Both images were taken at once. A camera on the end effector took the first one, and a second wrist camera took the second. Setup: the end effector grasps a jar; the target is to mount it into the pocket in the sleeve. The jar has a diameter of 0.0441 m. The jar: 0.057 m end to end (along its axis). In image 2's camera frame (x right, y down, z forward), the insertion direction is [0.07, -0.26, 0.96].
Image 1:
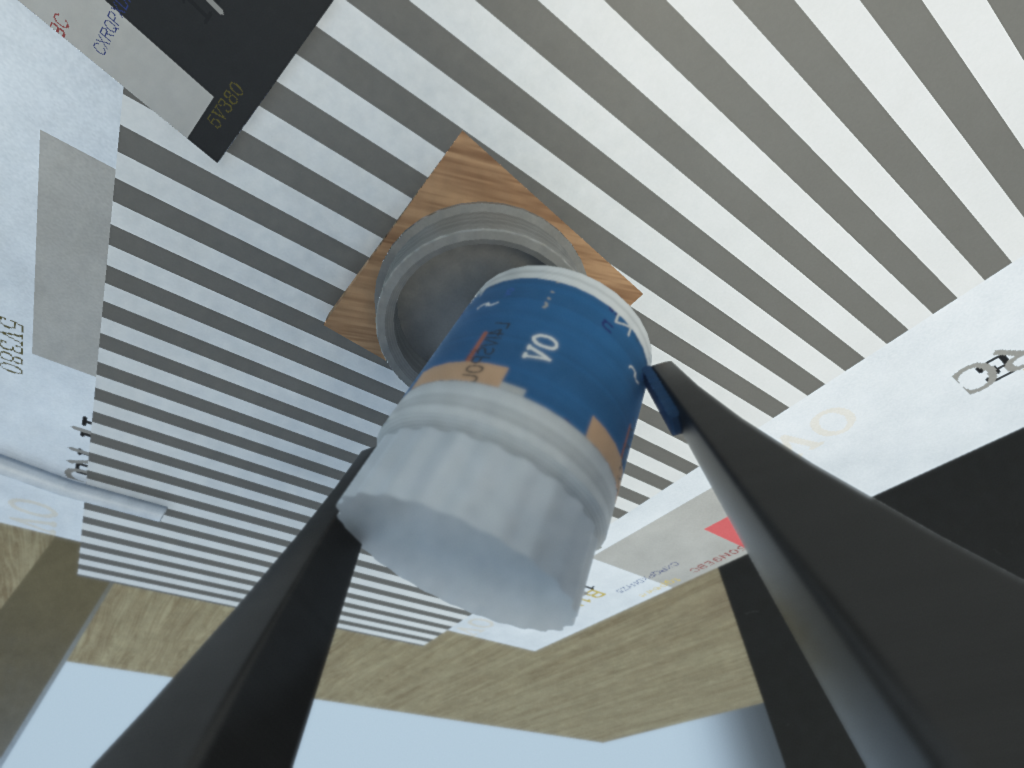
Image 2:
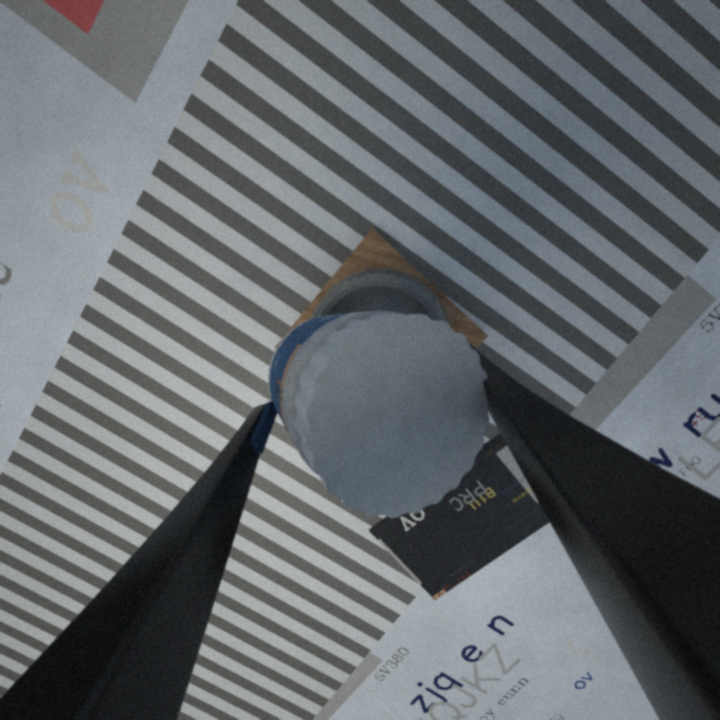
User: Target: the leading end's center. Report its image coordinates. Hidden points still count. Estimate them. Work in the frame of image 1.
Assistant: (557, 342)
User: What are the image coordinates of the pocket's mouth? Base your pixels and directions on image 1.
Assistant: (485, 334)
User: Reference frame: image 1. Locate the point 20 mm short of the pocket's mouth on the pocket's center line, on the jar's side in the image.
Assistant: (487, 380)
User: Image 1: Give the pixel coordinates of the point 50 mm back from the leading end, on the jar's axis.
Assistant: (469, 530)
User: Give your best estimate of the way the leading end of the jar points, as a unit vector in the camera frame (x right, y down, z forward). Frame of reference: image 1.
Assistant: [0.36, -0.69, 0.62]
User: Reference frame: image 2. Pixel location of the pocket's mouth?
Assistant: (377, 348)
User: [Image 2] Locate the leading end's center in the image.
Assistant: (330, 376)
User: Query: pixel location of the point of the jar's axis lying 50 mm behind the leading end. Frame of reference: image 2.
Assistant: (392, 409)
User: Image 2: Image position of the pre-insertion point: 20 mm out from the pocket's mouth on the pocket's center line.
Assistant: (376, 362)
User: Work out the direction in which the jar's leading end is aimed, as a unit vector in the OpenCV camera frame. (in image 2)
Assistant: [-0.36, -0.10, 0.93]
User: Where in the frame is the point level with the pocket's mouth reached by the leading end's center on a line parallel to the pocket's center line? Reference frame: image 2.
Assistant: (336, 364)
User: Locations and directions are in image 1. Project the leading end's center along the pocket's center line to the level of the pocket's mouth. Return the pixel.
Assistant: (549, 309)
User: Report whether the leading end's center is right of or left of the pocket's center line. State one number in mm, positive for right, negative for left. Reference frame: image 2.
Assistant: -14
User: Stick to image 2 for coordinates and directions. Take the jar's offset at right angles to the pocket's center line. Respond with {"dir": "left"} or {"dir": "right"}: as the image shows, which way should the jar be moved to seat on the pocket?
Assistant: {"dir": "right"}
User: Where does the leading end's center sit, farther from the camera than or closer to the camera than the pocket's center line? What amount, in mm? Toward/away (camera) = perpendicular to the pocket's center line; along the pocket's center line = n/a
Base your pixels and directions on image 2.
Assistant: farther, 12 mm
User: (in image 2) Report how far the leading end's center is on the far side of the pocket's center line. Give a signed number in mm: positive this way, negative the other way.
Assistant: 12
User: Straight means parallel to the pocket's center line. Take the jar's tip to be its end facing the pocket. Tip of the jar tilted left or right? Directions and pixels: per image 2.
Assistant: Left
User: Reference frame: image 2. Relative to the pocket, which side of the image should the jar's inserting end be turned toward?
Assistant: Right
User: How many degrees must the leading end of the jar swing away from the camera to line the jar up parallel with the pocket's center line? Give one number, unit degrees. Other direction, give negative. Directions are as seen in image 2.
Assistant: -17
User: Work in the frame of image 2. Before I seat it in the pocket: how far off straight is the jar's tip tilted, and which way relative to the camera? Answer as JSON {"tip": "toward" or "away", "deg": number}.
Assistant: {"tip": "away", "deg": 17}
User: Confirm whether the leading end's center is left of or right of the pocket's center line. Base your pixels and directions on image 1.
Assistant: right
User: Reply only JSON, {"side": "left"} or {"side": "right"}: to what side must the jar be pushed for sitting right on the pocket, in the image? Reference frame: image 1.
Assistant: {"side": "left"}
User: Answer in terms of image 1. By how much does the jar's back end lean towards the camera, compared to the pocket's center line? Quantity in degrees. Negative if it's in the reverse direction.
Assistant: -6
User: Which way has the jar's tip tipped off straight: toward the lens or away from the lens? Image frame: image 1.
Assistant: Toward the lens, by 6°.
